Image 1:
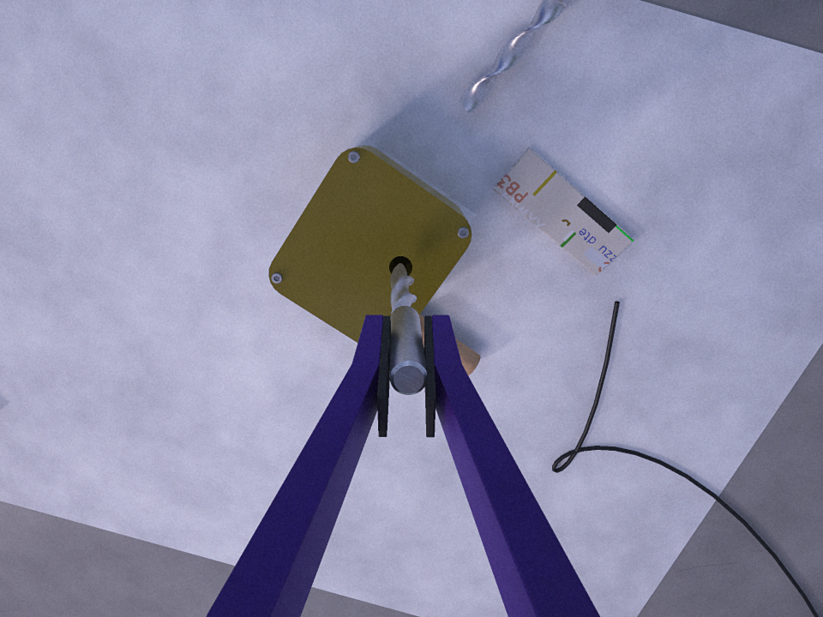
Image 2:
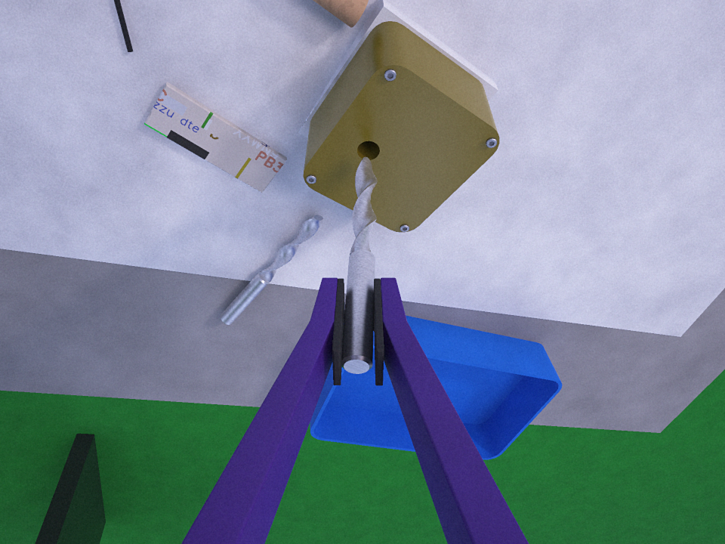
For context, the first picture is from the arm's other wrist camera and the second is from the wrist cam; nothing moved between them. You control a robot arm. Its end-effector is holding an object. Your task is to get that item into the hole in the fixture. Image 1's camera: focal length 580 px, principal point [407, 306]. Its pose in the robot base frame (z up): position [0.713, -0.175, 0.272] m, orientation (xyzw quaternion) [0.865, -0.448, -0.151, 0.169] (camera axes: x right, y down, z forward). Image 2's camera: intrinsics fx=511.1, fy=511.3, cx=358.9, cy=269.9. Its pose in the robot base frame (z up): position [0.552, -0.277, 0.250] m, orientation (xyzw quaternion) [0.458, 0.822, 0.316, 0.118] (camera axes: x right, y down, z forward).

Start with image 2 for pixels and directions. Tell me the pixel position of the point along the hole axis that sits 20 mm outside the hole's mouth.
[368, 179]
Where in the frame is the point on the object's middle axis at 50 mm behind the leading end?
[362, 248]
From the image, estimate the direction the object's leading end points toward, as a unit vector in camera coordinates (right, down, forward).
[0.04, -0.72, 0.69]
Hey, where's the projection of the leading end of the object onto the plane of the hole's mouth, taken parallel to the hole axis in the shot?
[366, 150]
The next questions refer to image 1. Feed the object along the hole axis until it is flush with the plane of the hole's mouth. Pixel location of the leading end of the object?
[402, 267]
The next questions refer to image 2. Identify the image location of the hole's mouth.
[368, 150]
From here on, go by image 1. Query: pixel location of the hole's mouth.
[400, 267]
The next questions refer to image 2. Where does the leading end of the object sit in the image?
[367, 166]
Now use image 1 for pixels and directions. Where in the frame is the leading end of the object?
[401, 274]
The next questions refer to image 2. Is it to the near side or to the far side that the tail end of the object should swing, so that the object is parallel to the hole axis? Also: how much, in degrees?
far side, 1°
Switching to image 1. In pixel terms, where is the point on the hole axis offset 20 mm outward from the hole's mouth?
[399, 279]
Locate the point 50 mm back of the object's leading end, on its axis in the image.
[404, 314]
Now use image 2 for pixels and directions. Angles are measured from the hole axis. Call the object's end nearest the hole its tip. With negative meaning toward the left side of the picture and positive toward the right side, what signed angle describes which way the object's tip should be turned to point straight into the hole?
-2°
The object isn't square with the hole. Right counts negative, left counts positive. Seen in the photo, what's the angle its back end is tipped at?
2°
